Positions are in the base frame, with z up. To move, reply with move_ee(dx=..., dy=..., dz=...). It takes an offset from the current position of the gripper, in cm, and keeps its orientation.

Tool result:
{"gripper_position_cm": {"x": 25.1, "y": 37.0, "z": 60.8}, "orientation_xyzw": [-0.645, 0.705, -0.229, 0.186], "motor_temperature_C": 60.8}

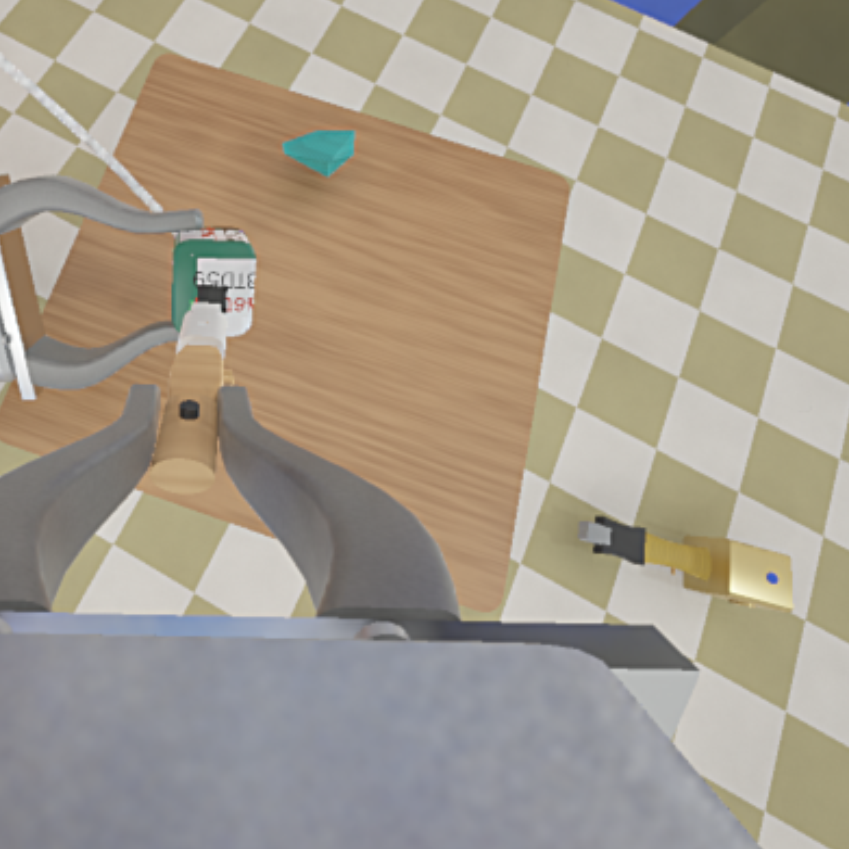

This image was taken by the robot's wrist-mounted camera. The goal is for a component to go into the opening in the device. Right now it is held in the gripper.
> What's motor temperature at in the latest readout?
60.8 C
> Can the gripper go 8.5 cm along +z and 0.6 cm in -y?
move_ee(dx=0.0, dy=-0.6, dz=8.5)
